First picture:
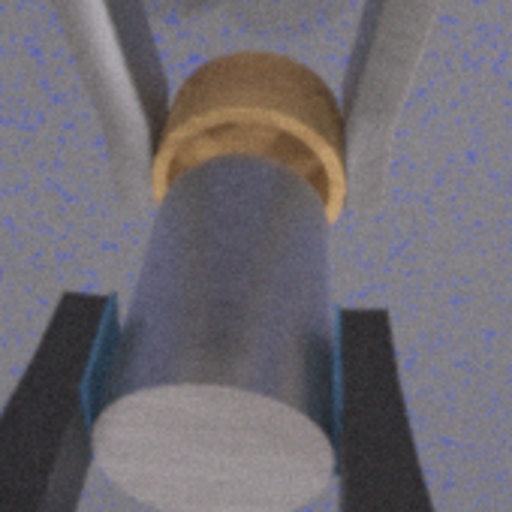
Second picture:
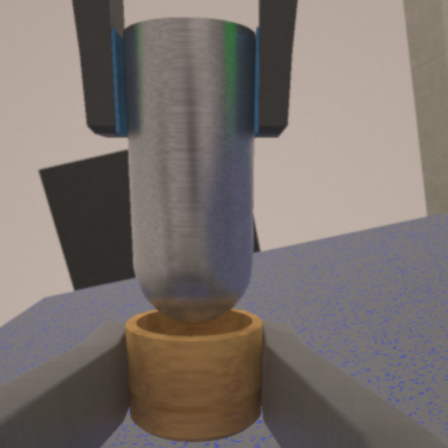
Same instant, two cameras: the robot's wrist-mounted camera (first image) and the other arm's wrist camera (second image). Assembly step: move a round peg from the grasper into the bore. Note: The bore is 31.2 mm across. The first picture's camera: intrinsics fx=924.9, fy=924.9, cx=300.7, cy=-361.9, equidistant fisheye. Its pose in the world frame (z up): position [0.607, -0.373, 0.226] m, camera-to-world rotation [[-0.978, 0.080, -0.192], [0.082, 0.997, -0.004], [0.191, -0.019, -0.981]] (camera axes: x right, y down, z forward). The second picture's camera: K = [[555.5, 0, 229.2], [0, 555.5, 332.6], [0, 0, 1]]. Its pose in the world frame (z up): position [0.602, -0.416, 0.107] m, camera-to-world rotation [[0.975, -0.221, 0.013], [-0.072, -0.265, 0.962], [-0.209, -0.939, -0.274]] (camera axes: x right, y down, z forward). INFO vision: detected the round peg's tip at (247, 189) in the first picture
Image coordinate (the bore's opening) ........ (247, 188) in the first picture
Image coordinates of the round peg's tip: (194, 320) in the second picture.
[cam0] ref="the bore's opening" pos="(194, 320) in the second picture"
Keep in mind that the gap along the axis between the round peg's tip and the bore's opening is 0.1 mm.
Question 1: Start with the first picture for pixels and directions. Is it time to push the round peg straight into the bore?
Yes. It's lined up and straight, so guide it straight in.
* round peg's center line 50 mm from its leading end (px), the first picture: (224, 366)
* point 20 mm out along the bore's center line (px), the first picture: (239, 249)
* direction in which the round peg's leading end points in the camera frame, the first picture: [0.02, 0.00, 1.00]
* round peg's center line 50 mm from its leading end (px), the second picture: (191, 121)
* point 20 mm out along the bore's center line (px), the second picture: (193, 245)
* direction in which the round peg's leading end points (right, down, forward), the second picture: [0.00, 0.96, 0.27]
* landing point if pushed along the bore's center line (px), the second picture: (194, 320)
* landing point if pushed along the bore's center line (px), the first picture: (247, 188)
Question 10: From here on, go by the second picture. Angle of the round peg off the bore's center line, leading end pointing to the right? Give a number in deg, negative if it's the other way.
0
